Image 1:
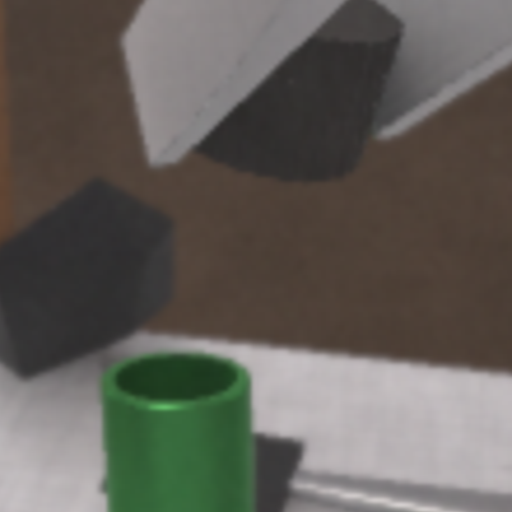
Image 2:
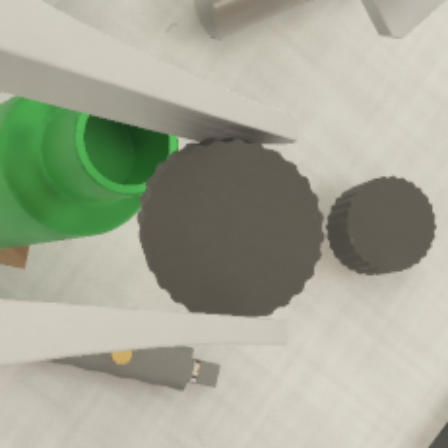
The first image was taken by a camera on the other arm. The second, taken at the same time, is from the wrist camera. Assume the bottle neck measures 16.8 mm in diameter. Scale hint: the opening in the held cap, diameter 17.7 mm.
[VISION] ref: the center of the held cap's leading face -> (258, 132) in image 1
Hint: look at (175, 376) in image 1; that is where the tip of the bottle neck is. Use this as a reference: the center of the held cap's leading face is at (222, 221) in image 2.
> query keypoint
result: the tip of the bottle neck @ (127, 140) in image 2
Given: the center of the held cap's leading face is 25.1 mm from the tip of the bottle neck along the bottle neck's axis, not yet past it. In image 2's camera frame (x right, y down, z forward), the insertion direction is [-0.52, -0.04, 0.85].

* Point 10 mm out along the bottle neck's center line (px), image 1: (172, 291)
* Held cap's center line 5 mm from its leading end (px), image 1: (270, 92)
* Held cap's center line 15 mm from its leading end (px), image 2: (233, 231)
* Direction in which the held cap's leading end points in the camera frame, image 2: [-0.23, -0.19, 0.95]
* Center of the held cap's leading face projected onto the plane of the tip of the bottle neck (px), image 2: (159, 230)
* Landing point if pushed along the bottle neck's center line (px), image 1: (263, 342)
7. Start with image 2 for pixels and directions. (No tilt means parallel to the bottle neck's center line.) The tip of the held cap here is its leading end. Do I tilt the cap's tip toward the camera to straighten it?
Yes.
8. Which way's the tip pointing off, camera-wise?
Away from the camera.
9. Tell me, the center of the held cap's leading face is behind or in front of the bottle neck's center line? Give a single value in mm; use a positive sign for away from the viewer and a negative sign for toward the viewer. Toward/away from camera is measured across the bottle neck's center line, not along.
1
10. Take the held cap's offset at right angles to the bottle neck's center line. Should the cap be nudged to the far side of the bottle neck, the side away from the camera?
No
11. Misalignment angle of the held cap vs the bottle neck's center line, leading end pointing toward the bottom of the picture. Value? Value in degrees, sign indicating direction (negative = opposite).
-4
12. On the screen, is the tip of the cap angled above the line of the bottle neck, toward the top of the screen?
Yes
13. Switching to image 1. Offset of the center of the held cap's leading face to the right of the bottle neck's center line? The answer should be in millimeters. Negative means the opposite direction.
10
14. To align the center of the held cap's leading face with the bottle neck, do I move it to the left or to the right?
Left
